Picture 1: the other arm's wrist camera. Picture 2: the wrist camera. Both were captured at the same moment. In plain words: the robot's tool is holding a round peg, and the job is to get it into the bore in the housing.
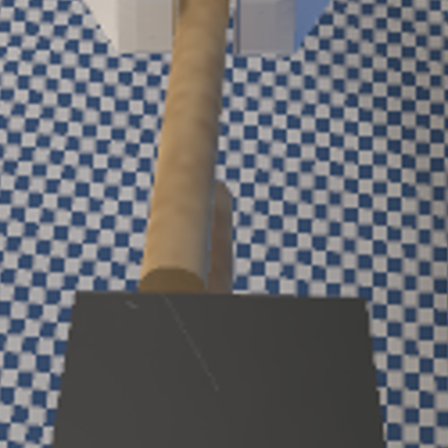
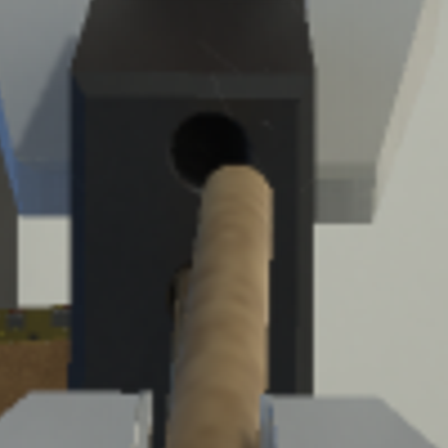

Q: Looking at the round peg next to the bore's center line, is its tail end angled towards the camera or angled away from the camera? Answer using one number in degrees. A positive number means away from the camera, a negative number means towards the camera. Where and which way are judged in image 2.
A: -2
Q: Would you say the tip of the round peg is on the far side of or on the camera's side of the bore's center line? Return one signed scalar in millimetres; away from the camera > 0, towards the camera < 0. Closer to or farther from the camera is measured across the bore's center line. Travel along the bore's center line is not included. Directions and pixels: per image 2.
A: 1.7
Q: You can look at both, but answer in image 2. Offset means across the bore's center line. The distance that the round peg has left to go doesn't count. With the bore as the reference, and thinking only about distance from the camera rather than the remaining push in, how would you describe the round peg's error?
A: Further from the camera than the target
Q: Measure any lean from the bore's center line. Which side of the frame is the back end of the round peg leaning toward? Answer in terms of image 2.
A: Left
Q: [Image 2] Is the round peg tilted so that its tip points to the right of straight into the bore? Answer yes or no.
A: yes
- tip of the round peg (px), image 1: [172, 290]
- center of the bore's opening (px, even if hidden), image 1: [198, 337]
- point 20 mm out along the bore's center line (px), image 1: [203, 201]
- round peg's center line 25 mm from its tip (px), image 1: [189, 136]
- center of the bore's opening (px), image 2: [210, 153]
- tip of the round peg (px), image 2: [237, 199]
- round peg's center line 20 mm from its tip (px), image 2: [228, 289]
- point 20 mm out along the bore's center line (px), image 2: [207, 238]
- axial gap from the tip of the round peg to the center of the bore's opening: 7.8 mm
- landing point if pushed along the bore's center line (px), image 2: [236, 168]
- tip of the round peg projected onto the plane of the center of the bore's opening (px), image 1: [169, 348]
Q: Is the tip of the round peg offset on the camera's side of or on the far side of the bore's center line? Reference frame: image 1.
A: far side
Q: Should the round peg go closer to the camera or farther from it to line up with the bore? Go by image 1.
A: Closer
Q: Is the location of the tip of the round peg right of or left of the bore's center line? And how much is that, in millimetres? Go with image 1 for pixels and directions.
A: 3.0 mm left
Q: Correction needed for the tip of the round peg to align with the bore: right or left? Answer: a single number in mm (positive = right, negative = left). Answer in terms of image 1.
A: 3.0
